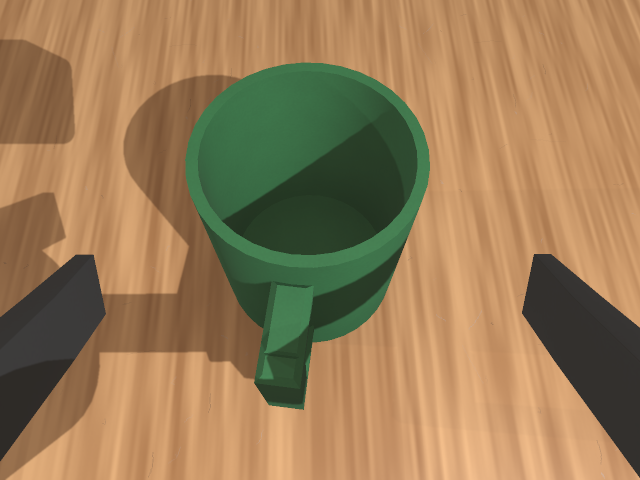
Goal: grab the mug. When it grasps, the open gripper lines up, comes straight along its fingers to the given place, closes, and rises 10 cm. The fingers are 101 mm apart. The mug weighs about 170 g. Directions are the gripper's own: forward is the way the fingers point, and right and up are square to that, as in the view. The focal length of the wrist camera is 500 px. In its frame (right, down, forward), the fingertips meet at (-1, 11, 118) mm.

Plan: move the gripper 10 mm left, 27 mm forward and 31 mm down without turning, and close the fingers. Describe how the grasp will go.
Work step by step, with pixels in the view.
Open fingertips: (121, 328) and (445, 327)
Their height above the table: 46 mm
Way in: clear.
The fingers overlap it by 30 mm from their tips.
Width at the pads: 13 mm
Once gripped, the pads press on it head-on.
Weight: about 170 g
Center of mass: (307, 241)
The pads can hold that.
Answer: It's held firmly, and lifts cleanly.

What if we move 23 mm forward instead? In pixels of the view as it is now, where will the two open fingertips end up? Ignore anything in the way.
(132, 243) and (496, 243)

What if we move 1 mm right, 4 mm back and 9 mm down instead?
(104, 327) and (532, 326)
